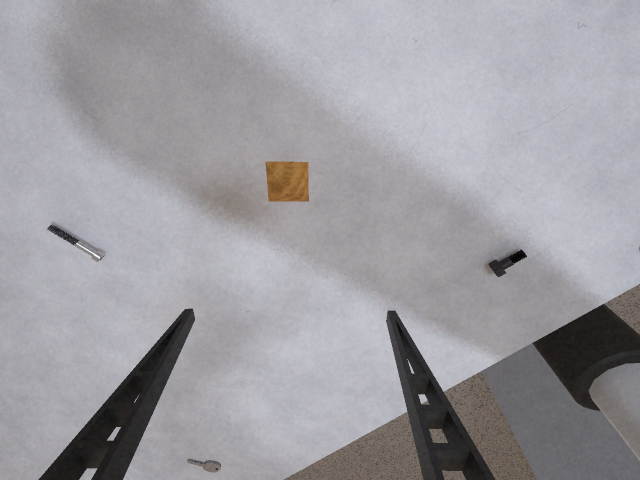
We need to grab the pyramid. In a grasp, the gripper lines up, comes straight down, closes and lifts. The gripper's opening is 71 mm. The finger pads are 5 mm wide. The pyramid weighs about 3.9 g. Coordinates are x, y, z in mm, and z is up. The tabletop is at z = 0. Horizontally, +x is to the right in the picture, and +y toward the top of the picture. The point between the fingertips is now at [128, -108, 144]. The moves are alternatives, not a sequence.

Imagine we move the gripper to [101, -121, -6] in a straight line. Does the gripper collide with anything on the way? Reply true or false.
true

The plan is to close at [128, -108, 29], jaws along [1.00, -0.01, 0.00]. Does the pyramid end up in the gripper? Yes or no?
No

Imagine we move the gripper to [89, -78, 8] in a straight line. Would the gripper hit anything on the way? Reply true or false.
false
